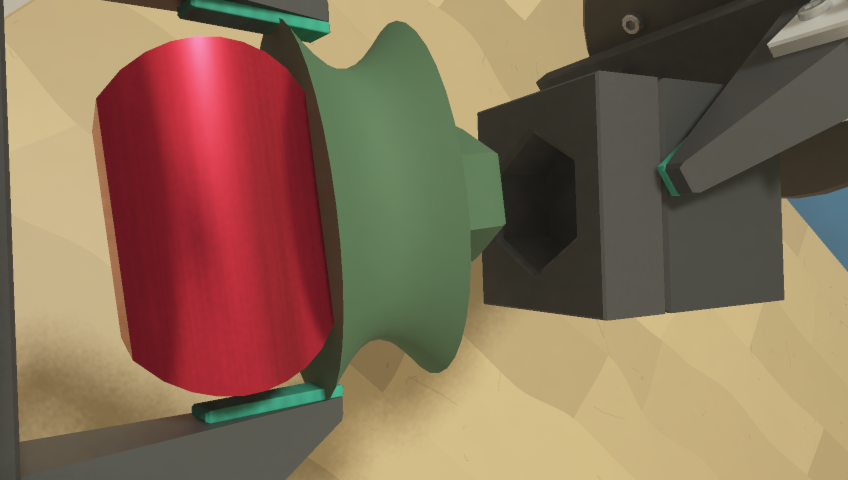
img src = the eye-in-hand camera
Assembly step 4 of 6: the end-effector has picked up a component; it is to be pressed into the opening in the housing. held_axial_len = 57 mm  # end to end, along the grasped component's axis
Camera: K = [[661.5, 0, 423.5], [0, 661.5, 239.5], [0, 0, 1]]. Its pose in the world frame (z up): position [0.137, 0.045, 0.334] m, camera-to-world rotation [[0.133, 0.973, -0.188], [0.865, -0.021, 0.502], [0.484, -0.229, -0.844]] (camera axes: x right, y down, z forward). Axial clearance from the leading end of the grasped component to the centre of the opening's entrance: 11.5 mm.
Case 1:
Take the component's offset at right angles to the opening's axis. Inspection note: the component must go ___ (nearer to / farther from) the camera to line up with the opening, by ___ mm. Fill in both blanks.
Nearer to, 2.3 mm
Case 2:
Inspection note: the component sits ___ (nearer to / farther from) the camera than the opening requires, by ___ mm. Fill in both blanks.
Farther from, 2.3 mm
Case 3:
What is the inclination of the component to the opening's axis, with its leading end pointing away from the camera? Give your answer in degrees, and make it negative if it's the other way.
0.6
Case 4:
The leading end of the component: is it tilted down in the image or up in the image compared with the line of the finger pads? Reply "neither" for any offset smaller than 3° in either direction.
Up
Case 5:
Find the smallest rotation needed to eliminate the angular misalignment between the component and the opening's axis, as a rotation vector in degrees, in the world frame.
[-1, 0, -5]
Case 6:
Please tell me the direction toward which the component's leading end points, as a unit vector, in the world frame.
[-0.09, 0.99, 0.06]
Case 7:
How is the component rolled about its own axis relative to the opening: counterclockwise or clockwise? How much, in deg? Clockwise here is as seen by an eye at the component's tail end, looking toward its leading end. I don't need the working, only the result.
Counterclockwise, 0.2°
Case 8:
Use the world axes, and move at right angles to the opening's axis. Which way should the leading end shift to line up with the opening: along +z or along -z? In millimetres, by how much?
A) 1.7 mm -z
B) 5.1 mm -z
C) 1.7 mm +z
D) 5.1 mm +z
C
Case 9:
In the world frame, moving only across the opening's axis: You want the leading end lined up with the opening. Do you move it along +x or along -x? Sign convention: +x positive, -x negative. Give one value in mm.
2.3
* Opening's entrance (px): (532, 202)
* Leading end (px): (470, 193)
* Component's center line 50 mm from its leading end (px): (165, 227)
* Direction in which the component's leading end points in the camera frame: [0.88, -0.13, 0.46]
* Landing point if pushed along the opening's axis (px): (524, 193)
